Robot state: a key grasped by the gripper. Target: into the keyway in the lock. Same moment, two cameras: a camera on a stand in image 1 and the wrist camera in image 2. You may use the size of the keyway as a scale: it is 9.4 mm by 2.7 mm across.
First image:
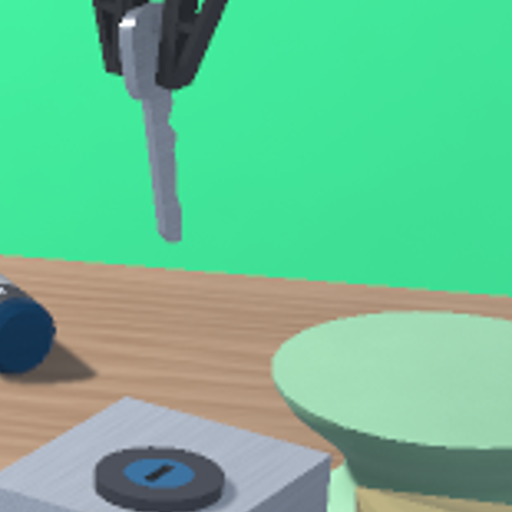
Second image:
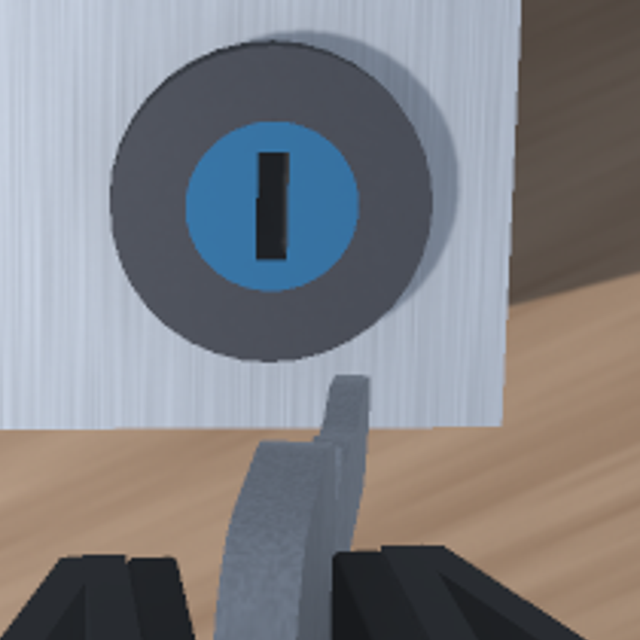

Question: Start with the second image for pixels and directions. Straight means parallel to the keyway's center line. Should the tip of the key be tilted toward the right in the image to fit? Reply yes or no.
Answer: no
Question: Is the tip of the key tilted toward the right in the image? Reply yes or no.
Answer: yes
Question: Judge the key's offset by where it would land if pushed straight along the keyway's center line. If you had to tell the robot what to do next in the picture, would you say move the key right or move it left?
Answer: I'd say move it left.
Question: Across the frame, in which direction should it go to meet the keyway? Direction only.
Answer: left
